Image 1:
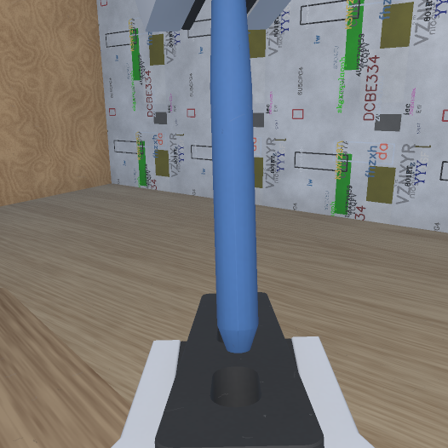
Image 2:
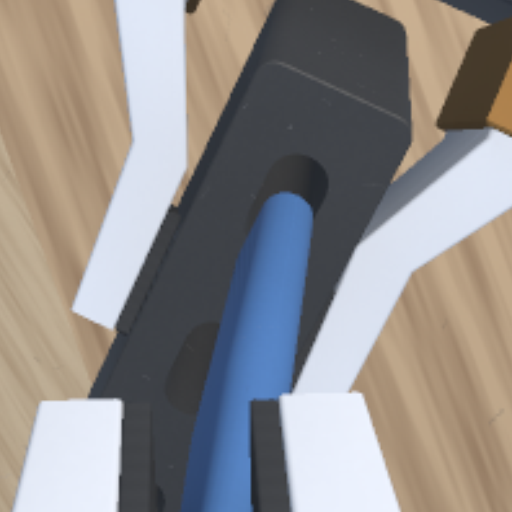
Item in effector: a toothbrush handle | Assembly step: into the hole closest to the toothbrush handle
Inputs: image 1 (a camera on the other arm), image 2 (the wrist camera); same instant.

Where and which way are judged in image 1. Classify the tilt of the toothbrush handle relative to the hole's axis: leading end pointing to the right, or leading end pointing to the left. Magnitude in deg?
0°

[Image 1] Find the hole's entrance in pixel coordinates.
(235, 384)

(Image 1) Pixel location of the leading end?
(238, 344)

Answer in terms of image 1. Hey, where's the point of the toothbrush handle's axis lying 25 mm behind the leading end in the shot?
(233, 179)

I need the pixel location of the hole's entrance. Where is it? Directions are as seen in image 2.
(286, 205)

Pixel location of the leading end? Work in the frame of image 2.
(277, 225)

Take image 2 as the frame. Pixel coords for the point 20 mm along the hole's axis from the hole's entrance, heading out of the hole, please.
(271, 285)

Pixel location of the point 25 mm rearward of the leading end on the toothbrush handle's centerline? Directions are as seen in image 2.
(255, 337)

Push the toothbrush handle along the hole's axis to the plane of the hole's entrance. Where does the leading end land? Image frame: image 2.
(281, 203)

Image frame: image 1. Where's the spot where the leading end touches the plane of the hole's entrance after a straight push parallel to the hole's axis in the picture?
(239, 384)
